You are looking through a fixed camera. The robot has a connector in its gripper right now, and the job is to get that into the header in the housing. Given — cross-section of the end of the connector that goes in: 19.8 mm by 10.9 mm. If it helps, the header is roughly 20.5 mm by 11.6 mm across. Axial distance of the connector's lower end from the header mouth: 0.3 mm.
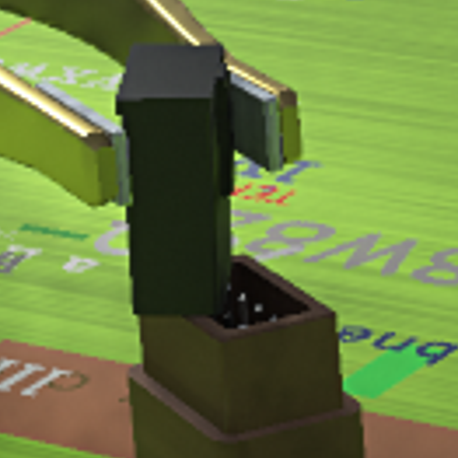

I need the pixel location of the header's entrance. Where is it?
(233, 294)
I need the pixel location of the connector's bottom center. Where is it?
(183, 287)
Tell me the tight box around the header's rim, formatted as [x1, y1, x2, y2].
[155, 260, 314, 330]
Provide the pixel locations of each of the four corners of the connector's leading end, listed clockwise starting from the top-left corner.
(147, 258), (234, 258), (222, 317), (131, 317)
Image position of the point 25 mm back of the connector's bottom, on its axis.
(172, 94)
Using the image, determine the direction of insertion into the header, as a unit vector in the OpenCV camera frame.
[0.11, 0.97, 0.20]
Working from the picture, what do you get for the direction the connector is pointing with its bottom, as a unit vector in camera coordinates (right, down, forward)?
[0.09, 0.97, 0.21]
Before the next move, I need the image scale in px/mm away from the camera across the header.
3.0
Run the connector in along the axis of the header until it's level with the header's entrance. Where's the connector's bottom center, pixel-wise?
(183, 289)
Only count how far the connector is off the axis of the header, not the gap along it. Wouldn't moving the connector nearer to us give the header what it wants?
Yes
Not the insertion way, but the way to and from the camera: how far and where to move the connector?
2.7 mm closer to the camera
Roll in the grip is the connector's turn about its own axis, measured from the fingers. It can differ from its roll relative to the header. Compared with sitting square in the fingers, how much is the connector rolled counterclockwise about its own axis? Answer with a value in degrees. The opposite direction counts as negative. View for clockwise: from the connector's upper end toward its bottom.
-30
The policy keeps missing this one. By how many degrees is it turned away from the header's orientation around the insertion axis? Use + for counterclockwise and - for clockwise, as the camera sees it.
-30°
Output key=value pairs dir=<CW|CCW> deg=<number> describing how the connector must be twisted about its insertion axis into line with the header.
dir=CCW deg=30
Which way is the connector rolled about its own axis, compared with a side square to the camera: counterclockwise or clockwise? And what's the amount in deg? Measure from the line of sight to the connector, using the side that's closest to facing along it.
clockwise, 6°
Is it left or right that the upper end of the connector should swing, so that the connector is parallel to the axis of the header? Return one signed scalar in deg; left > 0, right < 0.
2
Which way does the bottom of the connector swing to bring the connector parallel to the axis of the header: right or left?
right
